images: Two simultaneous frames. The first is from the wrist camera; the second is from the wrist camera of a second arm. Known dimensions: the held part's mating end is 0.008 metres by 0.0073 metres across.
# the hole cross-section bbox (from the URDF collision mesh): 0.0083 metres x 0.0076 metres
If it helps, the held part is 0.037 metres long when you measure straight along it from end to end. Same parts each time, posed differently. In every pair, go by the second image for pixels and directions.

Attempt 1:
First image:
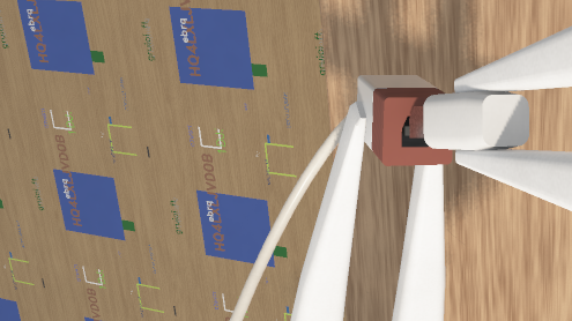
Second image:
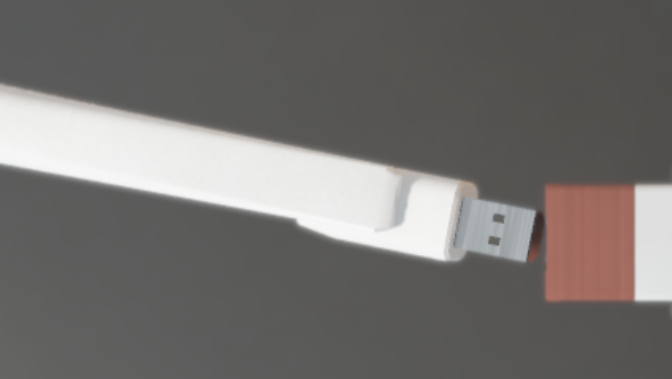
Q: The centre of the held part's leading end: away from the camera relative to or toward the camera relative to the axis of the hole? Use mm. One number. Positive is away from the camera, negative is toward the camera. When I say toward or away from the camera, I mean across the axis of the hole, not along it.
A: 2.7
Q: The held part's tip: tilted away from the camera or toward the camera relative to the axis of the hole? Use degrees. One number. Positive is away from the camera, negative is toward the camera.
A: -12.2
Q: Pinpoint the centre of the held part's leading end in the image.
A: [537, 237]

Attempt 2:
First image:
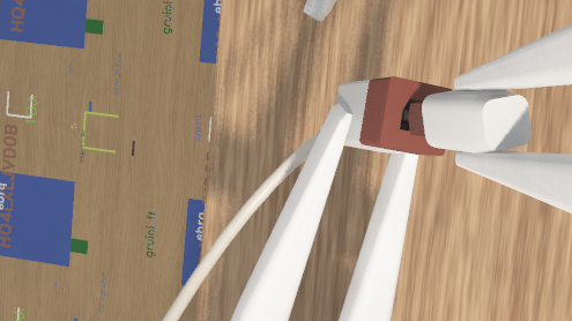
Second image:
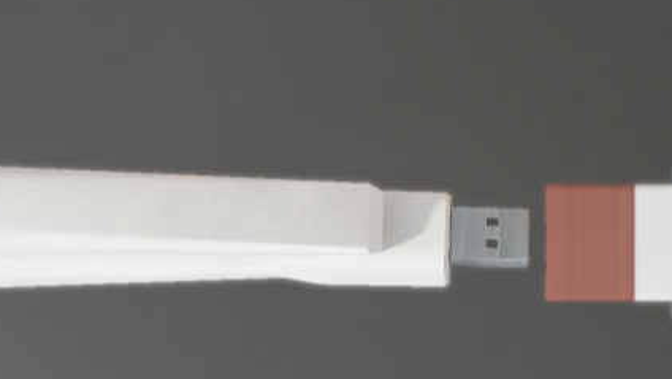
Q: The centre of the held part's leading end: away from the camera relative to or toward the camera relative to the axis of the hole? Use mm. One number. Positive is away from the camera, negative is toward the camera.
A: 0.0
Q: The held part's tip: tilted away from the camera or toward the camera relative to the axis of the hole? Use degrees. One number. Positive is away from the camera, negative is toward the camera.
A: 2.5
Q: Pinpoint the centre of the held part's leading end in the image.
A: [529, 242]

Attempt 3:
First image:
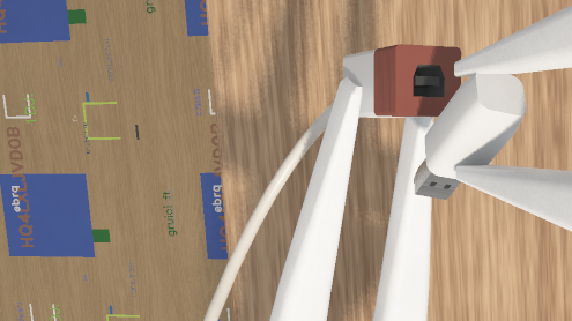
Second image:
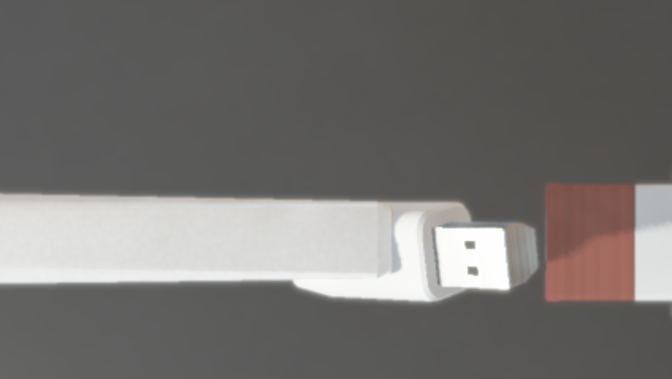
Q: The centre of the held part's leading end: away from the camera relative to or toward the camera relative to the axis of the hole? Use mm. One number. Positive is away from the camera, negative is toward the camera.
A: -24.3
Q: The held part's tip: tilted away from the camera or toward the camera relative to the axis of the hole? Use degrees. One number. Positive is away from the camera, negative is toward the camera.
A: -33.3
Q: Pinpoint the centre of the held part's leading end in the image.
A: [522, 253]

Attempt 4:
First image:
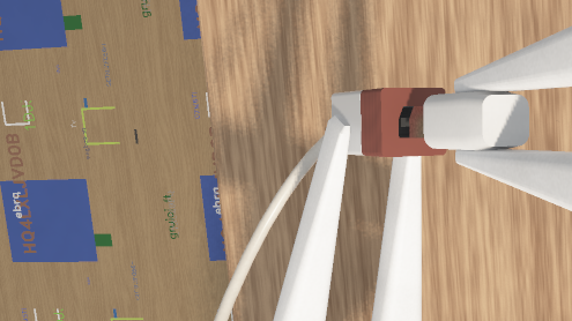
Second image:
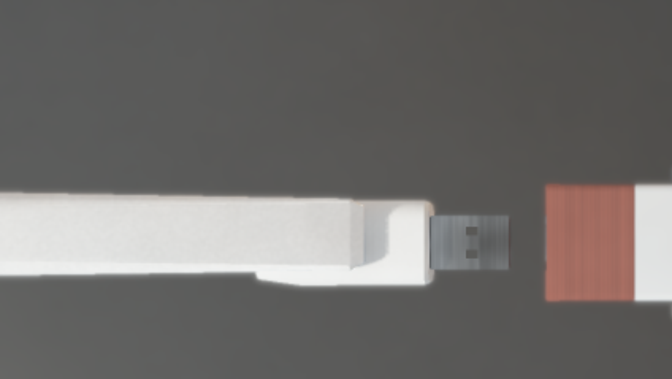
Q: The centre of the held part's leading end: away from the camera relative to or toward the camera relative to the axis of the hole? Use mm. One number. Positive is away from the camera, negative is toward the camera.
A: 0.0
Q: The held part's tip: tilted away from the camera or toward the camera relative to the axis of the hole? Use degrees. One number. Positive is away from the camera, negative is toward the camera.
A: 0.0
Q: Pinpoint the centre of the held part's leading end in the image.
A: [510, 242]
